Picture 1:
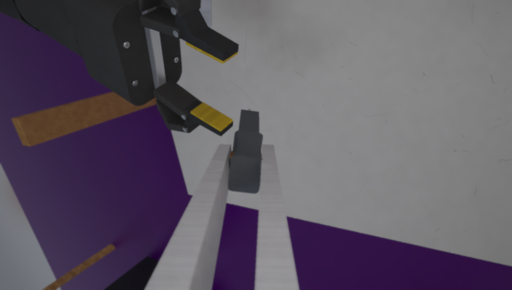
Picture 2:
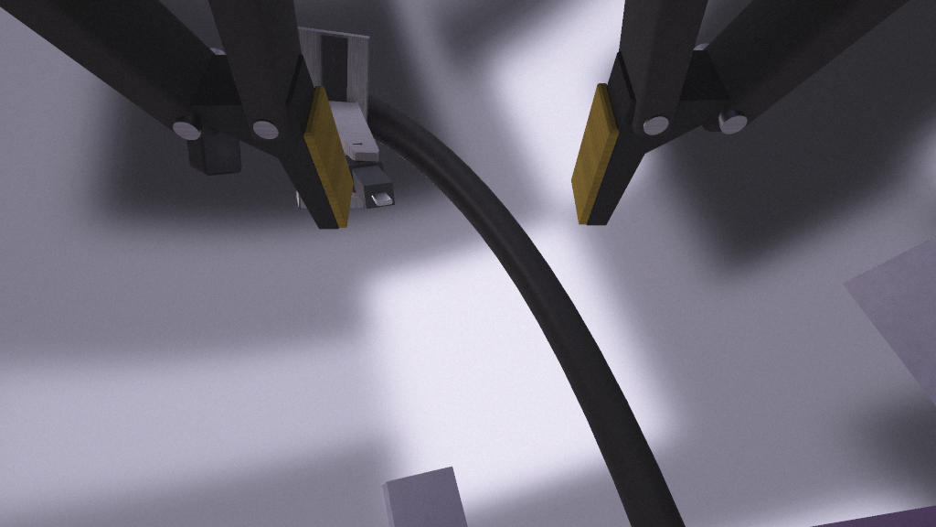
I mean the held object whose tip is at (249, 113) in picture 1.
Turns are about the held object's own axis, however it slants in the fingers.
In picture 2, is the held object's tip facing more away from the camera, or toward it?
toward

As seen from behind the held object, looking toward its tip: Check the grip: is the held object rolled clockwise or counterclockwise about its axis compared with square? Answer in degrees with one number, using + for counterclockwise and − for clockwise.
-8.8

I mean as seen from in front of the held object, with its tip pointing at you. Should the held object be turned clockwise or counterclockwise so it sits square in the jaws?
clockwise

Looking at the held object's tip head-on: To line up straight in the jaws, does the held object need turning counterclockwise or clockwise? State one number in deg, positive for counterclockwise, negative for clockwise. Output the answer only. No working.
-8.8

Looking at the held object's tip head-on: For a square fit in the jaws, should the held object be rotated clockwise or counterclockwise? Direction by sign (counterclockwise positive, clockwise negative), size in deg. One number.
-8.8
